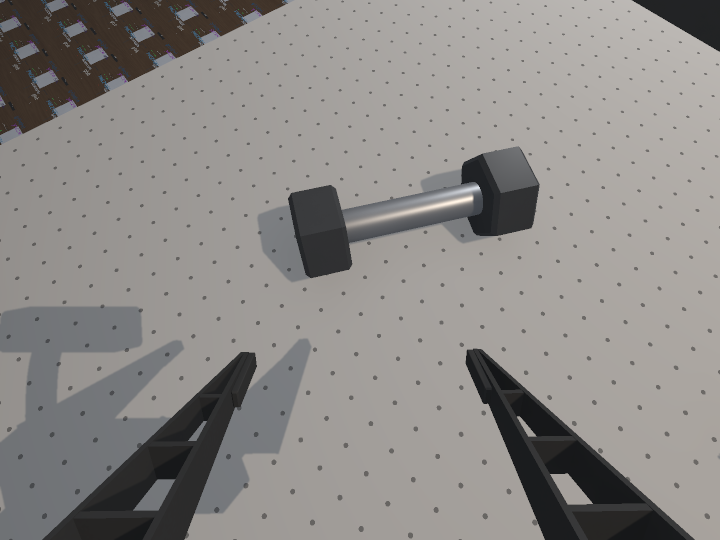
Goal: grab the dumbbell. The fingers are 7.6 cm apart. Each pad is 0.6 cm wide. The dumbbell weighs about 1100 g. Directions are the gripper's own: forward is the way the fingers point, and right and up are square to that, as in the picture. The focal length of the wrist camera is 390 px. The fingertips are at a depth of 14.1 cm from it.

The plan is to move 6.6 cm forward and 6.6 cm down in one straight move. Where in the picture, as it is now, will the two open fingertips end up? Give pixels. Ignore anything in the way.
(296, 389) and (426, 387)

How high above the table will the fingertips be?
3.5 cm

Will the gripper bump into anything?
No.

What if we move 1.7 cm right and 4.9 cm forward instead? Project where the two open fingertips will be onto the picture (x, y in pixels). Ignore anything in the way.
(315, 299) and (474, 297)

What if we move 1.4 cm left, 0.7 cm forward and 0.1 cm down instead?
(225, 351) and (424, 348)

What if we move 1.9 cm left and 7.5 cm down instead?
(231, 505) and (406, 503)

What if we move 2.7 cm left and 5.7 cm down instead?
(206, 475) and (388, 473)

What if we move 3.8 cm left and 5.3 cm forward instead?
(204, 297) and (360, 295)

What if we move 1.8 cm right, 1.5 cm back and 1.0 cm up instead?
(297, 358) and (537, 355)

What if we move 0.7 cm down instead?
(258, 374) and (464, 371)

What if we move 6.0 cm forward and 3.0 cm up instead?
(280, 233) and (438, 231)
